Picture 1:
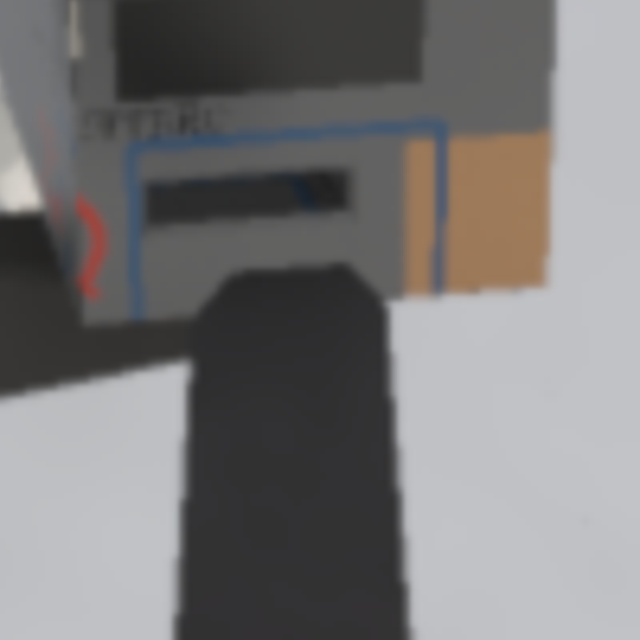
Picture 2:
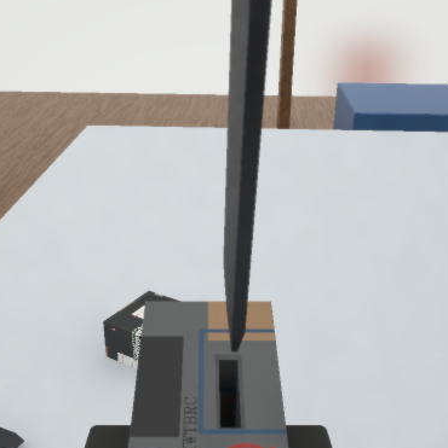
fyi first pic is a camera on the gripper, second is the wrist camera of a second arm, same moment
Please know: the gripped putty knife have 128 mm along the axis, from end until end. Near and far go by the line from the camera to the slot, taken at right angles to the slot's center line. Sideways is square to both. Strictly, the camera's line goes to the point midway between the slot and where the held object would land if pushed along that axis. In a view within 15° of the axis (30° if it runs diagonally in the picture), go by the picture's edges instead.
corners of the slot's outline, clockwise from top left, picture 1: (148, 186), (350, 171), (350, 214), (149, 230)
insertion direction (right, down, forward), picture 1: [-0.20, -0.50, 0.84]
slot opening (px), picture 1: (250, 200)
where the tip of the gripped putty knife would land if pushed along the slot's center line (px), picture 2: (230, 387)
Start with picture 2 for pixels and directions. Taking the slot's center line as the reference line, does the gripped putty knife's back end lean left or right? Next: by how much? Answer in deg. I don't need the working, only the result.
right, 0.7°
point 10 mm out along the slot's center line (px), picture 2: (230, 343)
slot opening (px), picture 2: (229, 389)
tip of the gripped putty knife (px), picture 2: (231, 330)
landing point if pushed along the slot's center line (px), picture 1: (255, 201)
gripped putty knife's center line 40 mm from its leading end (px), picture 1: (292, 571)
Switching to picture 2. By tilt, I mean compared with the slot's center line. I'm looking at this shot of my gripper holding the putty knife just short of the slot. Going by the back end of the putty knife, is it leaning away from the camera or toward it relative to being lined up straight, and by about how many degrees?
Toward the camera, 10.6°
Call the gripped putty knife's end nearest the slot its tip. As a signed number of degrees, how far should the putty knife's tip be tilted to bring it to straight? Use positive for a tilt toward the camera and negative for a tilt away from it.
+10.6°
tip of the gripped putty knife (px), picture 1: (290, 273)
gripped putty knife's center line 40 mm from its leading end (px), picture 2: (244, 86)
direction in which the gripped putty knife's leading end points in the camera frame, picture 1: [-0.01, -0.51, 0.86]
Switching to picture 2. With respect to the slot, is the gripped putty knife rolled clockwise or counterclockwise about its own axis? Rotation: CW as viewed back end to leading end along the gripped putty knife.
counterclockwise
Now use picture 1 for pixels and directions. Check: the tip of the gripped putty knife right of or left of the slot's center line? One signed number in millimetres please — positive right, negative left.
0
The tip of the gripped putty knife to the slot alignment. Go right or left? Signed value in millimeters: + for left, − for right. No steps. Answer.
0
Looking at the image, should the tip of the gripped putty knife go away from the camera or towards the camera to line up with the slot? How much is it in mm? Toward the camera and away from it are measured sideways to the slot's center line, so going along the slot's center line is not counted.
0 mm
